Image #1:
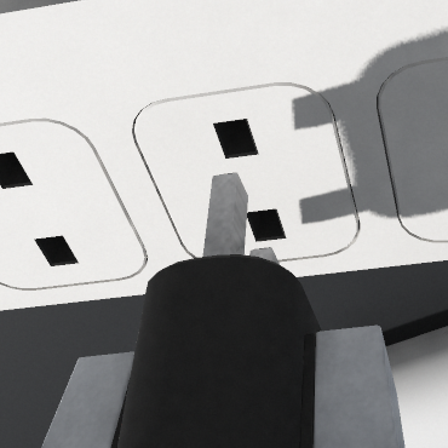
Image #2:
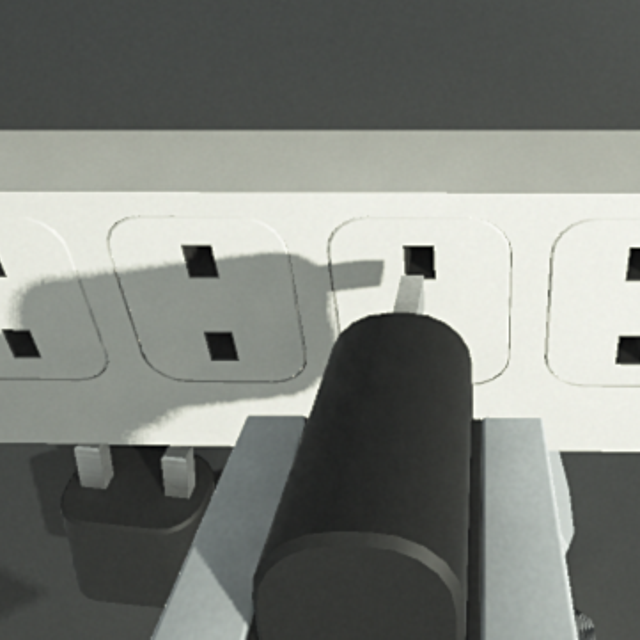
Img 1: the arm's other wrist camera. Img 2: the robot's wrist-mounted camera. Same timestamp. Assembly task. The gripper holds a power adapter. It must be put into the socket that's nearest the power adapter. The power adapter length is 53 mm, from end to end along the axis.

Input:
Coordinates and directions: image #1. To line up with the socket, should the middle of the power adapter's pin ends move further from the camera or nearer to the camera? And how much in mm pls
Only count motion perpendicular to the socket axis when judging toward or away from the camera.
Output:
0 mm
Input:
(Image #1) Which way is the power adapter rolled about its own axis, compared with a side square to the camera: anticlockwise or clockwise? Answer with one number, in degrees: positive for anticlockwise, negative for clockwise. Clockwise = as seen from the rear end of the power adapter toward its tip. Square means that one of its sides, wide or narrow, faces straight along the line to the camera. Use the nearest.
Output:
17
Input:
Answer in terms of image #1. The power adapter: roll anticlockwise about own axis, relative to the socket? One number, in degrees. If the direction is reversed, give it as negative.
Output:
0
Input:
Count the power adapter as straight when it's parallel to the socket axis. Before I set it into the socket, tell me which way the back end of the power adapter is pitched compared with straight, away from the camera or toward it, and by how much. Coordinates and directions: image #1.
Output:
Away from the camera by 8°
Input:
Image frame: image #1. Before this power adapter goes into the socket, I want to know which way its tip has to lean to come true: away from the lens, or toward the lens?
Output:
Away from the lens
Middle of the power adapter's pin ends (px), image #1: (249, 222)
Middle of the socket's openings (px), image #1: (251, 184)
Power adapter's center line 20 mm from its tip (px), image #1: (241, 343)
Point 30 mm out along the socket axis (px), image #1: (231, 343)
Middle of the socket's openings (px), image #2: (422, 307)
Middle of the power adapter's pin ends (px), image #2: (415, 341)
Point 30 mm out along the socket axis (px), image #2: (404, 449)
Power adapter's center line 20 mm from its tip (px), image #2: (401, 427)
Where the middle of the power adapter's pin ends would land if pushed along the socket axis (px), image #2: (420, 307)
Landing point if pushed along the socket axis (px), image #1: (254, 184)
